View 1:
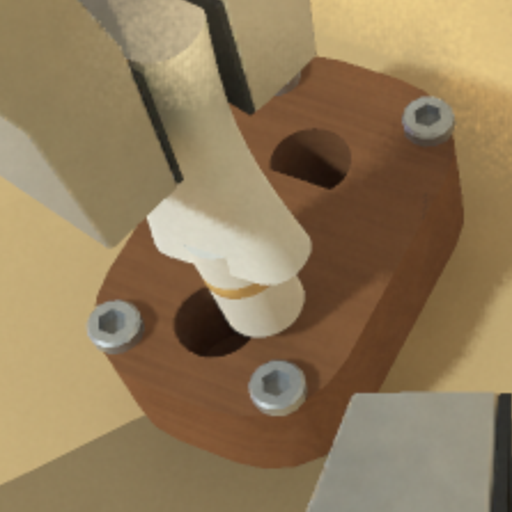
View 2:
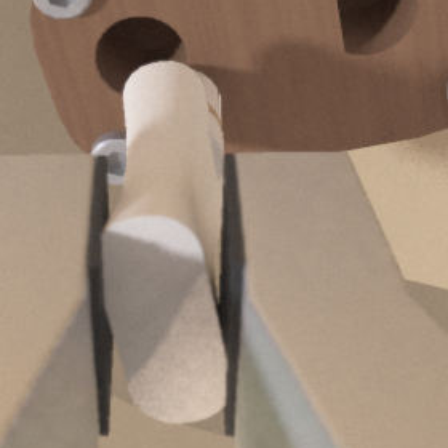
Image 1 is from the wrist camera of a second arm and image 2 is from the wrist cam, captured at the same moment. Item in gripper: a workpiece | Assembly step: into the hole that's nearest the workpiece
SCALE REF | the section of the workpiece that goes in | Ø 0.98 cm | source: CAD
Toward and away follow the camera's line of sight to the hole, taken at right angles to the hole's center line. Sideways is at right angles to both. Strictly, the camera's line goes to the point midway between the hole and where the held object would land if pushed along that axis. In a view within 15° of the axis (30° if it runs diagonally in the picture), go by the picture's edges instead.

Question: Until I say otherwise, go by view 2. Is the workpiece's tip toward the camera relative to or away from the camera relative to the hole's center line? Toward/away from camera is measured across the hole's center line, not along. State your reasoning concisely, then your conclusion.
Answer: View 2: tip at [179, 106], hole at [141, 59]
View 1: tip at [266, 305], hole at [216, 319]
Let g be the gap along the axis, d the offset away from view 2's camera, and s the offset to the right in view 2
s ≈ 4.7 mm
In view 2 it looks 4.8 mm out along the axis: 0.48 g + 0.88 d - 0.04 s = 4.8
In view 1 it looks -0.9 mm out along the axis: 0.57 g - 0.76 d + 0.3 s = -0.9
Solving: g = 2.0 mm, d = 4.6 mm
Answer: Away
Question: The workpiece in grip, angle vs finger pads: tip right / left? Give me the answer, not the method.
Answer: Right
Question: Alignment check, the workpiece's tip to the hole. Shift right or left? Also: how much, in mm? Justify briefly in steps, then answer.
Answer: Tip at [179, 106], hole at [141, 59]
Gap along the axis ≈ 2.0 mm
Pushed straight in, it lands at [179, 97]
Its miss has a component of 41.3 px right
Scale that way ≈ 8.74 px/mm
Offset = 41.3 / 8.74 = 4.7 mm
Answer: Left, 4.7 mm
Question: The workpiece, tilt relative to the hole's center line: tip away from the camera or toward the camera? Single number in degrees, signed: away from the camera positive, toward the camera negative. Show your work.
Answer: If it were straight, the workpiece would be seen about 31° from end-on
It's seen about 23° from end-on
Its rear end leans 31 - 23 = 8° toward the camera, so its tip points away from the camera
Answer: 8
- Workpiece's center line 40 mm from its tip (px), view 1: [128, 51]
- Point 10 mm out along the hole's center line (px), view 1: [194, 273]
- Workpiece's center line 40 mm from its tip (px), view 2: [166, 297]
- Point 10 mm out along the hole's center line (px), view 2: [136, 105]
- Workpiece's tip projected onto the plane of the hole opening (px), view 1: [269, 314]
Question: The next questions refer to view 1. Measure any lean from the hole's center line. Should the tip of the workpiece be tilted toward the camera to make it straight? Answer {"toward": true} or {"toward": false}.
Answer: {"toward": false}
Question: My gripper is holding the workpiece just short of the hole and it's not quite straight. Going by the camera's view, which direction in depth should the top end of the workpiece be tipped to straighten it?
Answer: Toward the camera
